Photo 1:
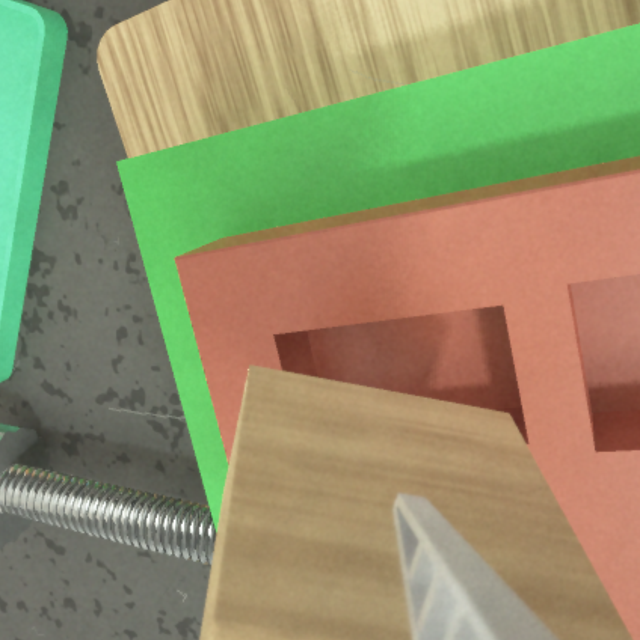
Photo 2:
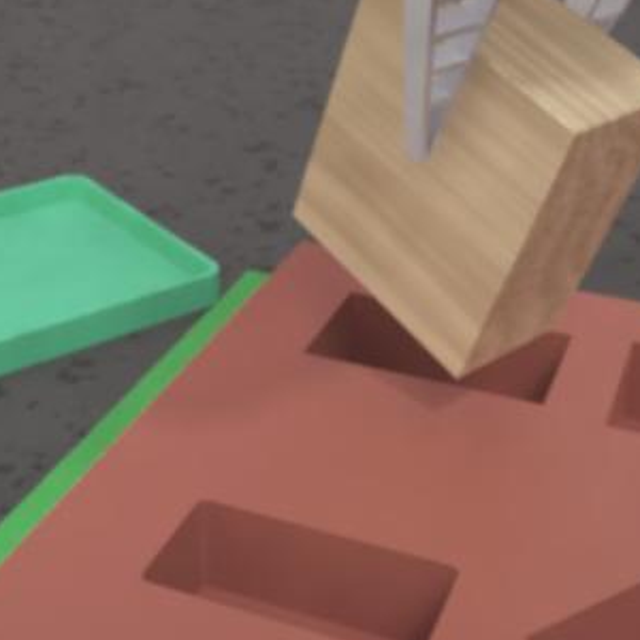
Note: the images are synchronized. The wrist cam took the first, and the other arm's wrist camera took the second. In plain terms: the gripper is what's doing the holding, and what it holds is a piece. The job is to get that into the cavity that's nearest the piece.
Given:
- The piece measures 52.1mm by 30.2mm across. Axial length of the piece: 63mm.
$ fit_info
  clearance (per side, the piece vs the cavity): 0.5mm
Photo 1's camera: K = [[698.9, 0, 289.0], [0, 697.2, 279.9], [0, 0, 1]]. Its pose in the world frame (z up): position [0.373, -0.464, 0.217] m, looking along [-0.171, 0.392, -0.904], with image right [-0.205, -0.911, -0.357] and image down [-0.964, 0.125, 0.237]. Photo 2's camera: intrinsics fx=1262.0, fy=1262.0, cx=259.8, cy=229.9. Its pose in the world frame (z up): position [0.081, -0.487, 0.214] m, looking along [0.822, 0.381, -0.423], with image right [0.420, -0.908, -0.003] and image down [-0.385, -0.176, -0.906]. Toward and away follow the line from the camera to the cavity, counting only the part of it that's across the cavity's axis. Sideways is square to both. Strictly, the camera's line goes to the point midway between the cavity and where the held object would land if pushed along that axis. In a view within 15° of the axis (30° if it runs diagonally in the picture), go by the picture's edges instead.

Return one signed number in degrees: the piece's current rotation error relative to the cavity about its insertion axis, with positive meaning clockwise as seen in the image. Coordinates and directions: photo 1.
26.5
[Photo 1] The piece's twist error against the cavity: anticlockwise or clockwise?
The twist error is clockwise.
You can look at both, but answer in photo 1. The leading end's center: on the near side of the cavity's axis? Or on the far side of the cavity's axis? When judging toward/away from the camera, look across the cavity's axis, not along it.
far side
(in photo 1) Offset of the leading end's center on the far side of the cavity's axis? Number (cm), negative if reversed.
+0.68
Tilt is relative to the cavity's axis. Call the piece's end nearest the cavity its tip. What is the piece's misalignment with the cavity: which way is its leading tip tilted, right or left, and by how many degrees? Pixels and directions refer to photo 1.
Left, 20.6 degrees
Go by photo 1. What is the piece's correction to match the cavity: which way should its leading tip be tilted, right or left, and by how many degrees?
Right, 20.6 degrees
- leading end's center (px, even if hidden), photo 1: [362, 452]
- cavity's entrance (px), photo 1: [394, 386]
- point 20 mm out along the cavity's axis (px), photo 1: [372, 423]
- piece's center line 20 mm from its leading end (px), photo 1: [372, 517]
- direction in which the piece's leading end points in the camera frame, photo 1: [0.01, -0.34, 0.94]
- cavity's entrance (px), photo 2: [439, 343]
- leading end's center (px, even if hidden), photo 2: [421, 271]
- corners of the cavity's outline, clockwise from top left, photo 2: [350, 291], [572, 335], [543, 405], [302, 352]
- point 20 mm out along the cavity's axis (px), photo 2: [444, 263]
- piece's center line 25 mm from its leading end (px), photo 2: [458, 183]
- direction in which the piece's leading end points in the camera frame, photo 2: [-0.21, 0.73, 0.65]
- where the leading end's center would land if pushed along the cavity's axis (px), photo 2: [416, 353]
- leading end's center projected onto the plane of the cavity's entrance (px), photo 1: [385, 412]
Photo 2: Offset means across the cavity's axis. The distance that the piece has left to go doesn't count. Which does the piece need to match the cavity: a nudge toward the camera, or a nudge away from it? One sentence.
It needs a nudge away from the camera.
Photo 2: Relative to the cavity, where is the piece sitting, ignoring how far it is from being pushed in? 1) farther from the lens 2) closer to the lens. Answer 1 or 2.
2
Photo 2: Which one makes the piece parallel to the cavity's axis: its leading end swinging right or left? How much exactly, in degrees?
14.9° right
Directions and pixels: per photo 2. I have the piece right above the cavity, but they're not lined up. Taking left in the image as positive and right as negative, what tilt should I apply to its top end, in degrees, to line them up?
14.9°
